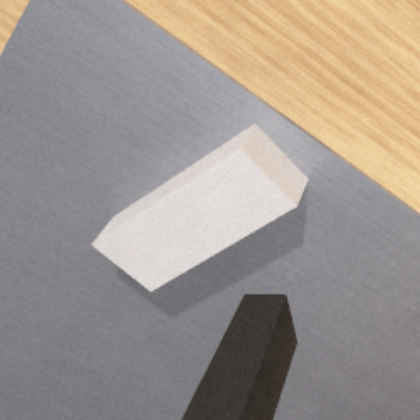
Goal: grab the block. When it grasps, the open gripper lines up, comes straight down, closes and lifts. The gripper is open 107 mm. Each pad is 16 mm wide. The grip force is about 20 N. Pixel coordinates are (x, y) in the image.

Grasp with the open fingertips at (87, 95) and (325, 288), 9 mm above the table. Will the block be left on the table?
No.
